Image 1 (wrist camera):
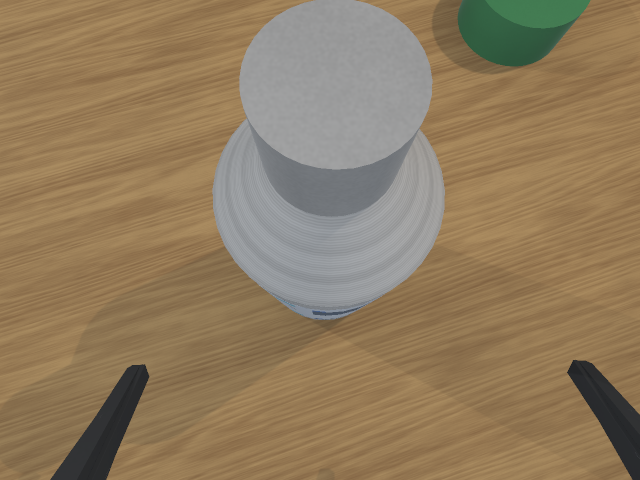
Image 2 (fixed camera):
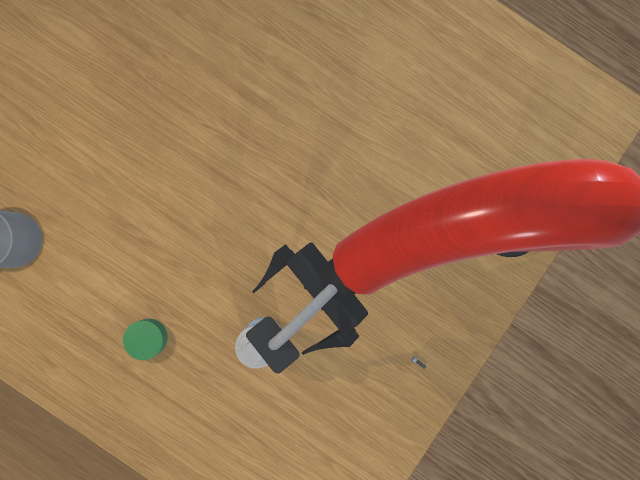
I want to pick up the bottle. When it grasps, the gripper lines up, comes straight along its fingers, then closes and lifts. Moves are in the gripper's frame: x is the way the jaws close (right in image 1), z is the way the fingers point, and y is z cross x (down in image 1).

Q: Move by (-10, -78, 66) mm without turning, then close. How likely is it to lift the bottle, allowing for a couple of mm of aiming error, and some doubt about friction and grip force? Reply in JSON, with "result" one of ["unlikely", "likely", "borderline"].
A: {"result": "likely"}

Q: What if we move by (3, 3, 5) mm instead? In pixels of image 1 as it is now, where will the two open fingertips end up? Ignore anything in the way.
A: (169, 362) and (567, 358)

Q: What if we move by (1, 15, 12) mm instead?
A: (176, 372) and (534, 368)

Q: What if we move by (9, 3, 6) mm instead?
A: (193, 359) and (587, 355)

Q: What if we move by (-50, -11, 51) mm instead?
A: (49, 232) and (359, 229)

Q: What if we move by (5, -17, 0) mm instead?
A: (152, 320) and (615, 315)

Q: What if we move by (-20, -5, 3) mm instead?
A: (69, 349) and (493, 344)
